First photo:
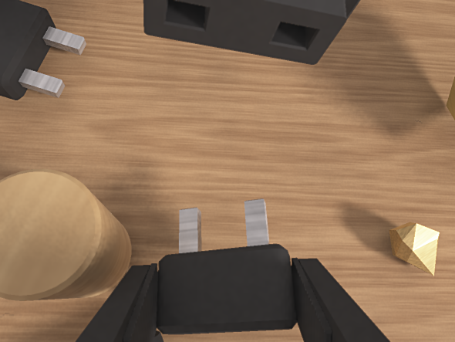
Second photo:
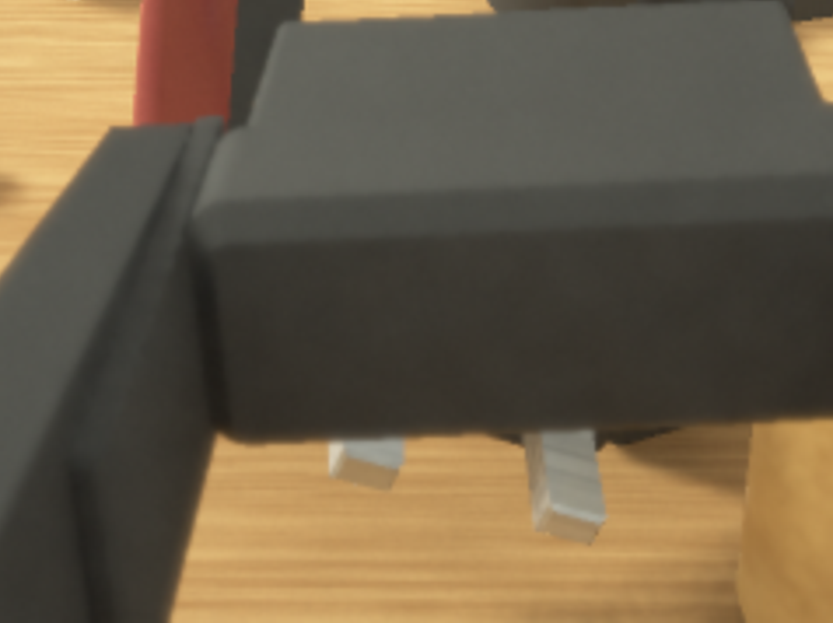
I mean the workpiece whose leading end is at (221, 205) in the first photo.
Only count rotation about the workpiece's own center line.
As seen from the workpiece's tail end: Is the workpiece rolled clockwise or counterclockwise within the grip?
counterclockwise
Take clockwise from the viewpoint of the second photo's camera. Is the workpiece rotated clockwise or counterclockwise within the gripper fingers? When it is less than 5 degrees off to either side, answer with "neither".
clockwise
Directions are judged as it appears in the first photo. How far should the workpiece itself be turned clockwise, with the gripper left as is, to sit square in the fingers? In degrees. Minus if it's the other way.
+13.7
